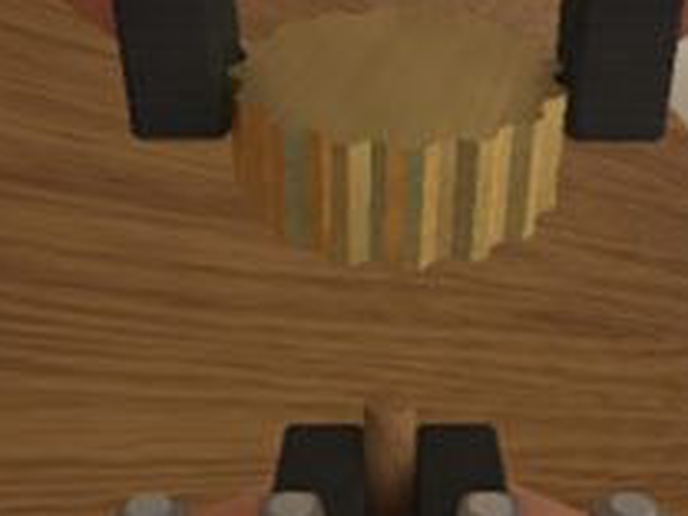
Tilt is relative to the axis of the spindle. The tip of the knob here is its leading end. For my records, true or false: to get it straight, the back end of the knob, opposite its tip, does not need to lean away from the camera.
False
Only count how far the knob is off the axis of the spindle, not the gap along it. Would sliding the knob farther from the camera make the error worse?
Yes
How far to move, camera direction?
1 mm toward the camera.
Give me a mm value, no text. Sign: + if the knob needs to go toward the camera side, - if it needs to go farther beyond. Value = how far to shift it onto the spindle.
1
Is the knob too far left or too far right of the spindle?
right
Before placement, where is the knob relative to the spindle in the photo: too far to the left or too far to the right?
It's too far to the right.
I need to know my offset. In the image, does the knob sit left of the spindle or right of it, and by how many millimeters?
Right of it, 1 mm
